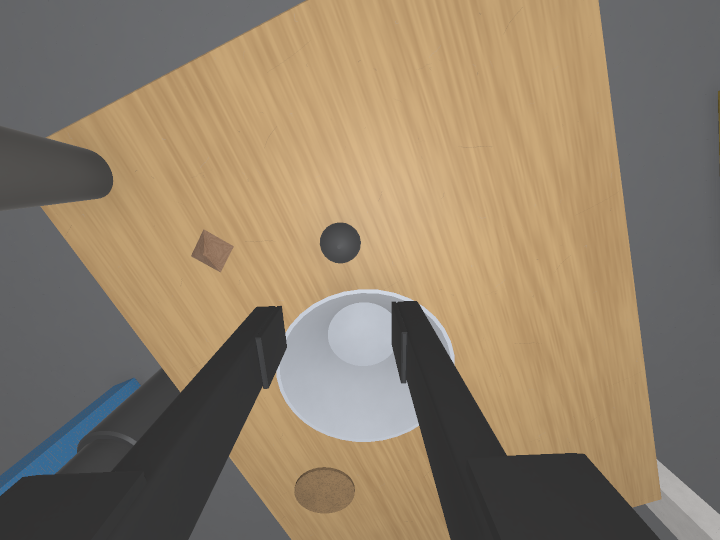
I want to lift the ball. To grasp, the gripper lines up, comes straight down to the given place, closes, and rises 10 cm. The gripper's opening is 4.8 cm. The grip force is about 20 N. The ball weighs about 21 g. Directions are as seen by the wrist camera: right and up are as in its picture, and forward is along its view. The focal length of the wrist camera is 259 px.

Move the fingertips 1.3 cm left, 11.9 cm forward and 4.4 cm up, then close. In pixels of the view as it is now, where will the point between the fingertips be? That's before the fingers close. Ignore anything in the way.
(335, 248)

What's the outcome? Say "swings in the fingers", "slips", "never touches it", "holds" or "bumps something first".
never touches it

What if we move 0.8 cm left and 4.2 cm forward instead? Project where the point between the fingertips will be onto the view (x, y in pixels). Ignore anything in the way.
(331, 310)

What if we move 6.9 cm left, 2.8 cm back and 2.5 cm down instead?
(129, 413)

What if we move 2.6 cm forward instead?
(342, 314)

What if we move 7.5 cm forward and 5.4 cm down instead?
(346, 375)

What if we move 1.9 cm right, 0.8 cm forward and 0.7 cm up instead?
(378, 306)

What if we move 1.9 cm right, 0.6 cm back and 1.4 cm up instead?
(381, 294)

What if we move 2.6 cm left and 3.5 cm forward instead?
(298, 312)
